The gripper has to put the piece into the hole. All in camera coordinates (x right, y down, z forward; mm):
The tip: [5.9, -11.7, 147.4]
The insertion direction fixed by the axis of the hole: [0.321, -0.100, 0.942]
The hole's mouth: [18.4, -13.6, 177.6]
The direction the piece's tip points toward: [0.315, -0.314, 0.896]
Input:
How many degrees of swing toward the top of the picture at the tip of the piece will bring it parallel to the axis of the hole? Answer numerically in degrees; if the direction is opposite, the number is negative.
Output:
-13

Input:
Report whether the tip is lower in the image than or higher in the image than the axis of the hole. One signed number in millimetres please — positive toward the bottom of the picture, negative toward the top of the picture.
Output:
-1

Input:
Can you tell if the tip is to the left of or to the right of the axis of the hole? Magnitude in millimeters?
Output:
Left, 2 mm
